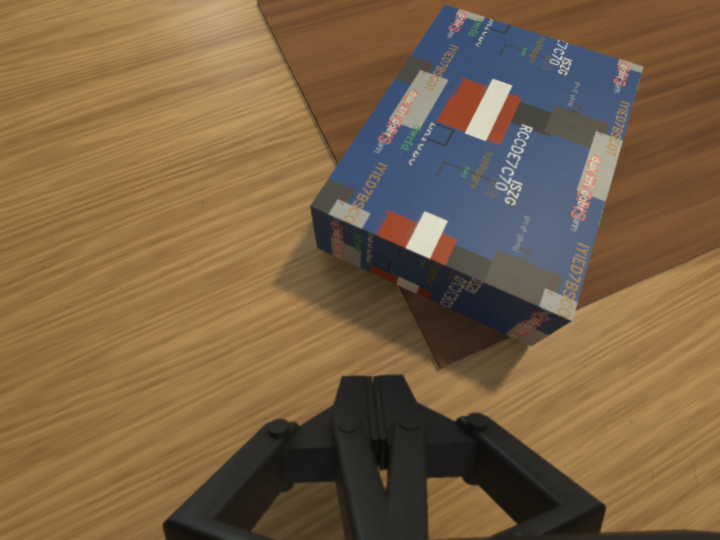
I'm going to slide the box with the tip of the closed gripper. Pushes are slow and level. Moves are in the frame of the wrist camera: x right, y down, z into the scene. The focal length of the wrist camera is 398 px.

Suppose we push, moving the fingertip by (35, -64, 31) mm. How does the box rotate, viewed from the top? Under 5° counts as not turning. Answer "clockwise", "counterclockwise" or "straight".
straight

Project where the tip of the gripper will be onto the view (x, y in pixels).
(466, 183)

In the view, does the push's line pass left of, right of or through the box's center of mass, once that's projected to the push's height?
Through it

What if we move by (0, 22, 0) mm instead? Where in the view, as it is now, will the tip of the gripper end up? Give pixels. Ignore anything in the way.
(372, 470)

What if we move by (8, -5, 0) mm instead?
(402, 373)

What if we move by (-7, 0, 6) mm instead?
(348, 383)
